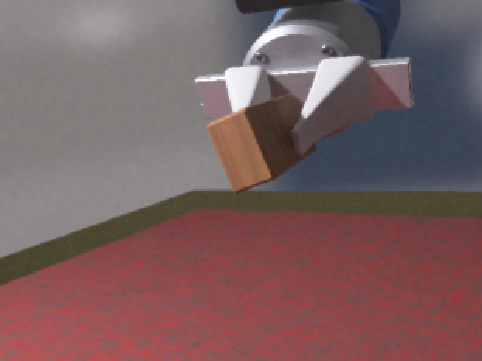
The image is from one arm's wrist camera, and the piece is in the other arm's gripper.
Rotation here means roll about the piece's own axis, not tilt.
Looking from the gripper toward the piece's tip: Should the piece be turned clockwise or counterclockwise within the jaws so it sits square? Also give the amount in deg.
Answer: counterclockwise, 20°
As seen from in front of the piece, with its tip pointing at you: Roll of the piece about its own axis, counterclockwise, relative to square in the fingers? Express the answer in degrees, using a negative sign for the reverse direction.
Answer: 20
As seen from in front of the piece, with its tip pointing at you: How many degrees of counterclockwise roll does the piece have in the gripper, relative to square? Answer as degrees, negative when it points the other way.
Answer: 20
